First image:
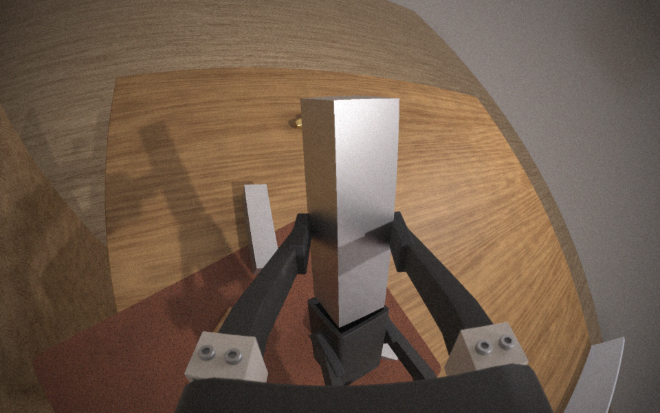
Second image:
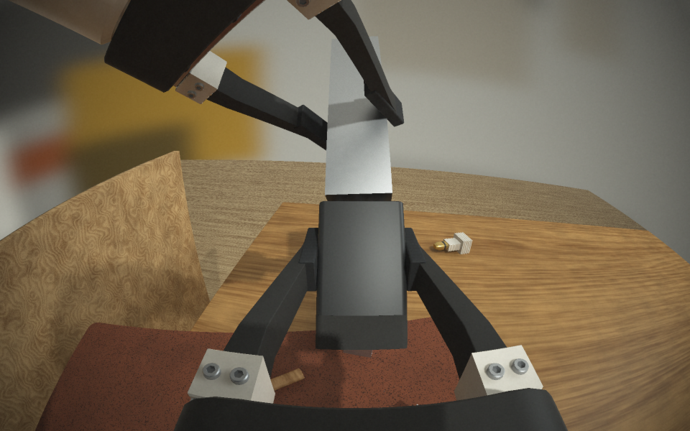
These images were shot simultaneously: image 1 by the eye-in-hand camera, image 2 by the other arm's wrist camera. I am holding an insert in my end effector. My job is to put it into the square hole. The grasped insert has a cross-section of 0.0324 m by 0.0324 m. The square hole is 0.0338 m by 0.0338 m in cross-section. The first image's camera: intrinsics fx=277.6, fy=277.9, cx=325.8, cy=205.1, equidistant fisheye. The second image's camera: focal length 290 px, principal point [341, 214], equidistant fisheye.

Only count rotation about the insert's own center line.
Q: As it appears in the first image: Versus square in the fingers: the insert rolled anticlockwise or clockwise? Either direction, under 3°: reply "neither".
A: anticlockwise
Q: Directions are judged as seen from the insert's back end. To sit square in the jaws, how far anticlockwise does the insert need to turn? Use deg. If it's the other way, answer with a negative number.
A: -30
